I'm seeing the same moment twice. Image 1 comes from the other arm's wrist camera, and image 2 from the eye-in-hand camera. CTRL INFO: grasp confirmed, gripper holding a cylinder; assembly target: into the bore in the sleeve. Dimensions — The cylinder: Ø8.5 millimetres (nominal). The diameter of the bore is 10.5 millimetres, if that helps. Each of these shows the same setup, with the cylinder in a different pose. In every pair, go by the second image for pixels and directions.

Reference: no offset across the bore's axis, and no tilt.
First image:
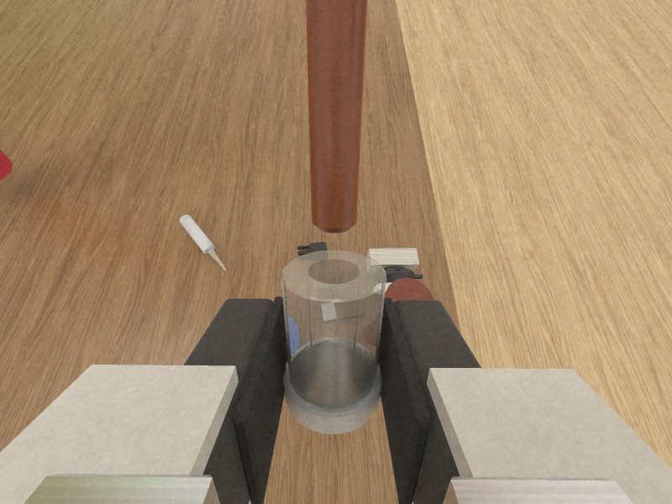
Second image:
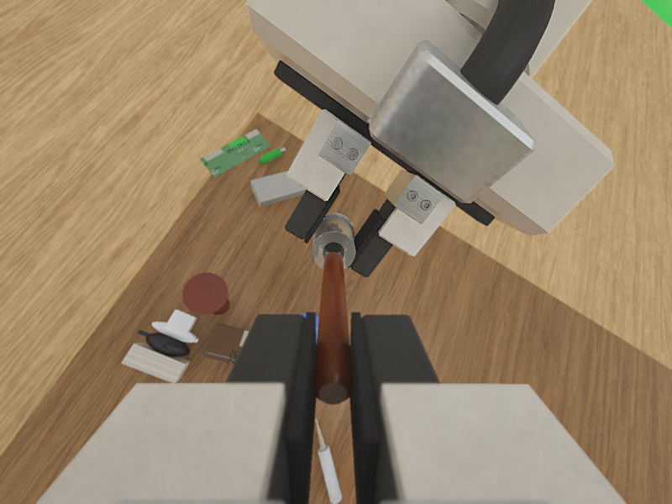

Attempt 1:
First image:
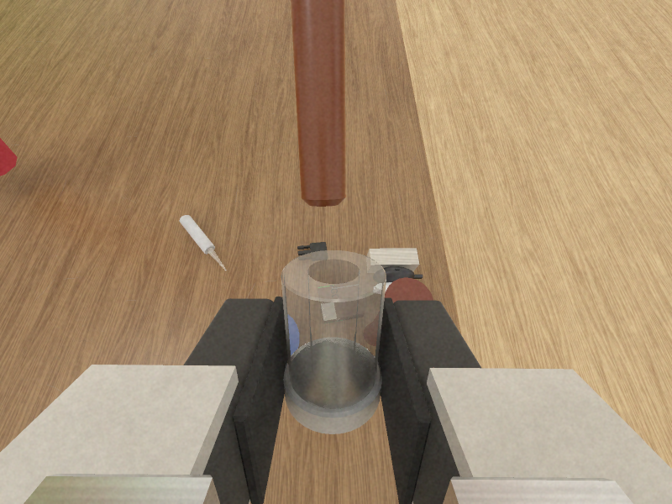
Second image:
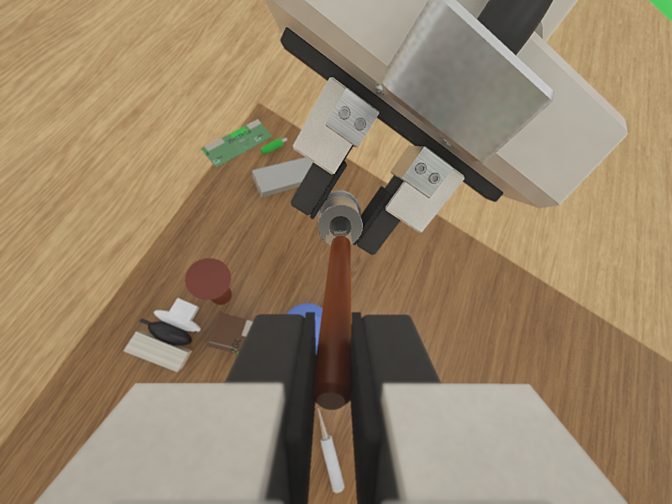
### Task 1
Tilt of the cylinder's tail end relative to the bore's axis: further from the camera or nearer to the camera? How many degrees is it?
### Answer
7° further
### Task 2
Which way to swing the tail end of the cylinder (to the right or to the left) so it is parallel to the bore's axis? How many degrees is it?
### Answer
3° right
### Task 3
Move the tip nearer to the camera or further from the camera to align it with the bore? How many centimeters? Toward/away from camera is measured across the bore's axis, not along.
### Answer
0.38 cm nearer
